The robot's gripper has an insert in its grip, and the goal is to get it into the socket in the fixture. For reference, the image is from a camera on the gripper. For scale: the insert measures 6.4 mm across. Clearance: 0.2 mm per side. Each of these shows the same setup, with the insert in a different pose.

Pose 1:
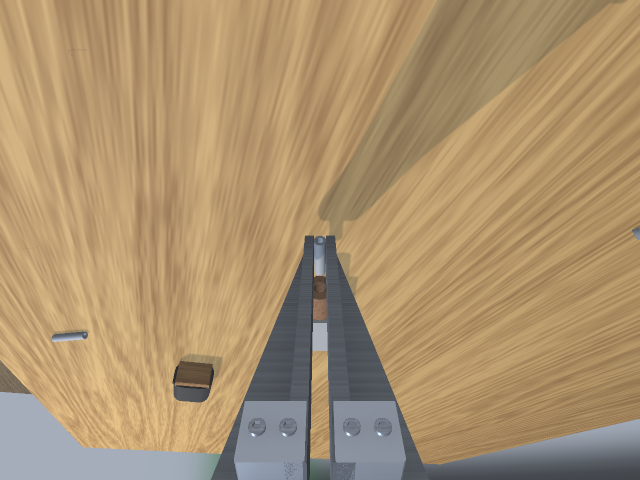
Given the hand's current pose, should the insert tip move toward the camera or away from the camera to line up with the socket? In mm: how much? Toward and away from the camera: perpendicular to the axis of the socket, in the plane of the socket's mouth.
0.1 mm away
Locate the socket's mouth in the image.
x=319, y=287
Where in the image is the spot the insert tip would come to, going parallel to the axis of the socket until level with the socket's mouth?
x=320, y=287
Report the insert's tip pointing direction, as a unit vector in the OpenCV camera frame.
[0.00, 0.60, 0.80]

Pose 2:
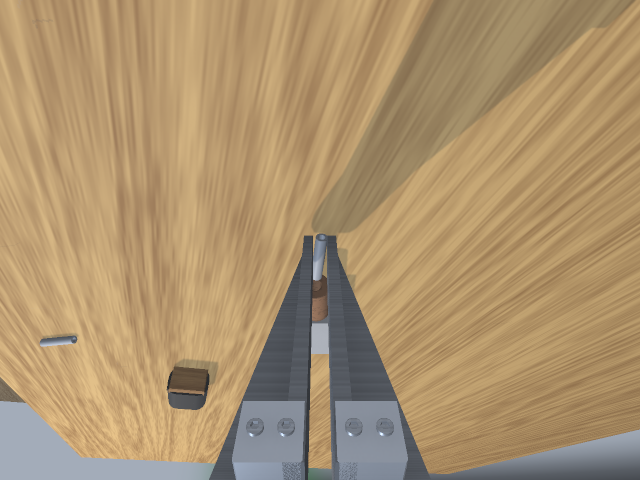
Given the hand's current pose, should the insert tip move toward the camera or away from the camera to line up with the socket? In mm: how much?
1.4 mm toward
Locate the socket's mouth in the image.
x=315, y=285
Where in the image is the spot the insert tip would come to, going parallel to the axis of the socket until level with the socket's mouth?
x=316, y=283
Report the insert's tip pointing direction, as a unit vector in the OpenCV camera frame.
[-0.11, 0.74, 0.66]

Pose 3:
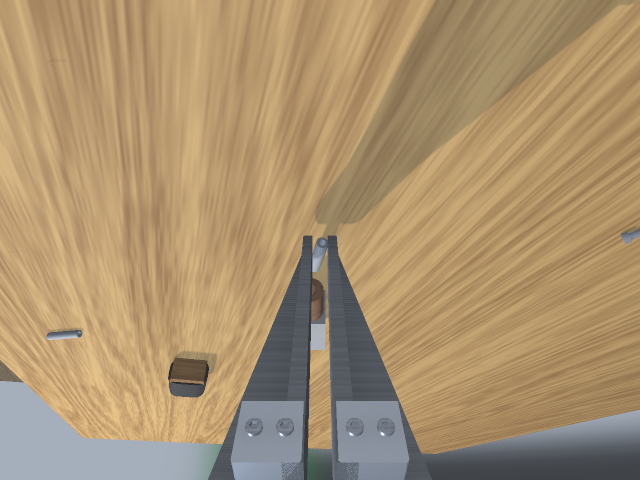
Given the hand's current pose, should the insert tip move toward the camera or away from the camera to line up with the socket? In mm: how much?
3.4 mm toward
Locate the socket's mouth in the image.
x=309, y=289
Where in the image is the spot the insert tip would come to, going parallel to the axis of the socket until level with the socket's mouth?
x=314, y=284
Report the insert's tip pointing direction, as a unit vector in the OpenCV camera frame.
[-0.16, 0.49, 0.86]

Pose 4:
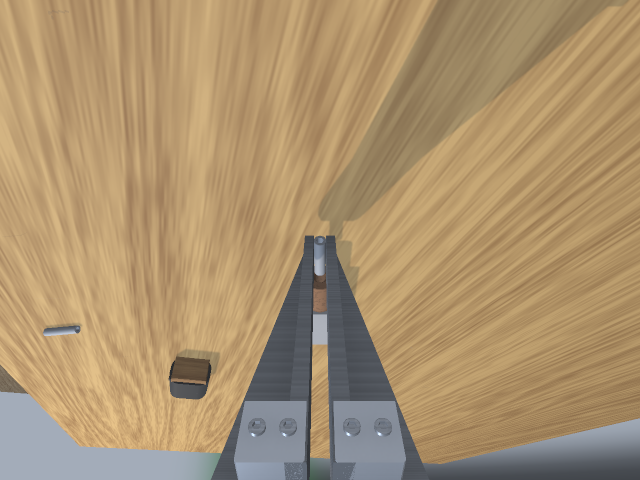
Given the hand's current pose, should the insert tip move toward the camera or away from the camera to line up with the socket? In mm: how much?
0.0 mm
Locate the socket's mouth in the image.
x=320, y=276
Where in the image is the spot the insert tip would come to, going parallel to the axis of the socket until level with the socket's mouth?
x=320, y=276
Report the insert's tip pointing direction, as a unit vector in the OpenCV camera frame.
[0.00, 0.60, 0.80]

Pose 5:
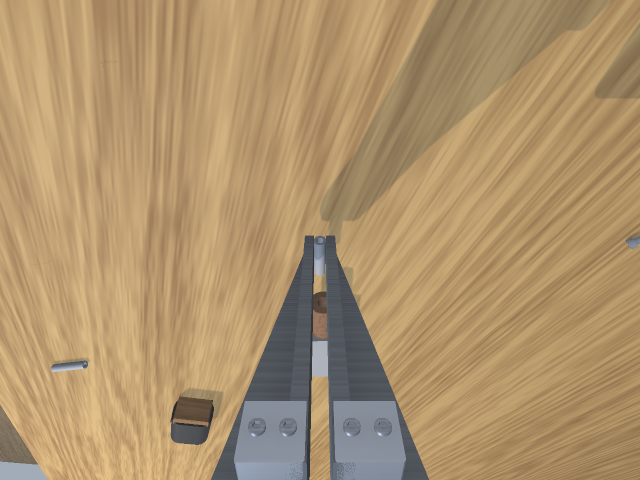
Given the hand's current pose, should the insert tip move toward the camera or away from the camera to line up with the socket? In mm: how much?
2.0 mm toward
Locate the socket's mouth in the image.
x=323, y=302
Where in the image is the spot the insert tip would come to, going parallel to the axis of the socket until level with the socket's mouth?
x=320, y=299
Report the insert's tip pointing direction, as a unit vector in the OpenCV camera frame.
[0.00, 0.60, 0.80]

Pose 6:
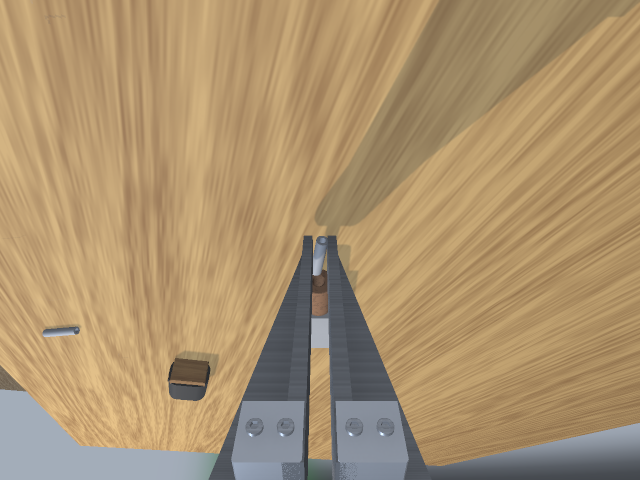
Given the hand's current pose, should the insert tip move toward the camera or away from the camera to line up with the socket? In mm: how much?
2.2 mm toward
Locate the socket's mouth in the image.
x=318, y=280
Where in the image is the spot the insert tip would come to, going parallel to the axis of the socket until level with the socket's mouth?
x=316, y=277
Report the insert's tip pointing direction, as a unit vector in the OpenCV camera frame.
[-0.12, 0.59, 0.80]

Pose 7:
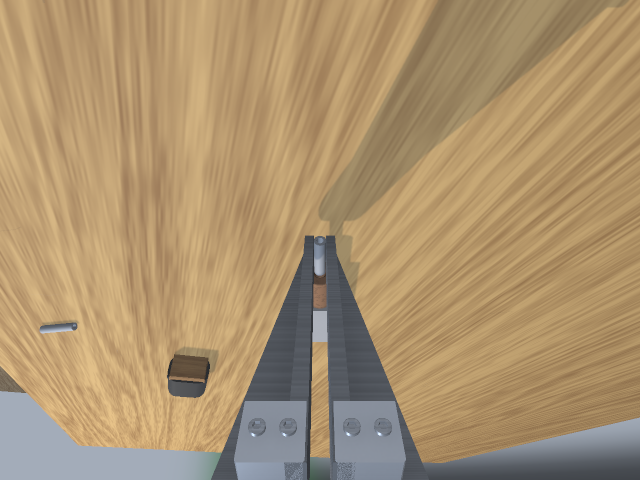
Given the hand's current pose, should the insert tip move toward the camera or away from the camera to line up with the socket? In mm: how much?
0.1 mm away
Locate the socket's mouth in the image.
x=319, y=272
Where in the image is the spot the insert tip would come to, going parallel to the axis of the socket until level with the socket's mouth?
x=319, y=272
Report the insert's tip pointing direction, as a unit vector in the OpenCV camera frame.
[0.00, 0.59, 0.81]

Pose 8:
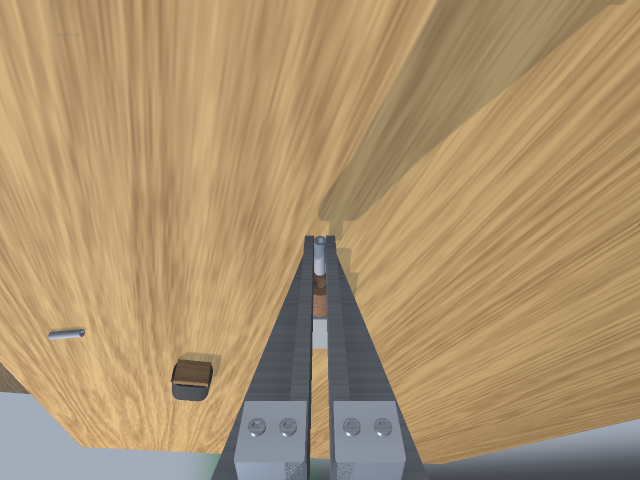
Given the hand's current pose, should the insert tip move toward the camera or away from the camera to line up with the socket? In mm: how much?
0.1 mm toward
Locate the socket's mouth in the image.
x=320, y=283
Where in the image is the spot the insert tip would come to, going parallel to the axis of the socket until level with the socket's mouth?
x=319, y=283
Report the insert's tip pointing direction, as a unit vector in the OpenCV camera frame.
[0.00, 0.60, 0.80]
